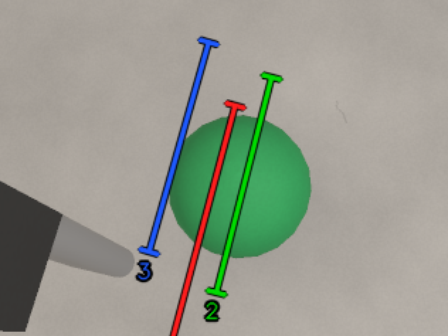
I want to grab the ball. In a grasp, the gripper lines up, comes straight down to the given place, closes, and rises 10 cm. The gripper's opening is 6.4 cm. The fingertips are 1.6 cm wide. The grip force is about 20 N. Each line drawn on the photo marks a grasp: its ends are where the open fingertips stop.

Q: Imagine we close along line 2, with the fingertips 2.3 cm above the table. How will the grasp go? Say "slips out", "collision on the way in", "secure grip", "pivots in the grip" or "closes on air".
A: secure grip
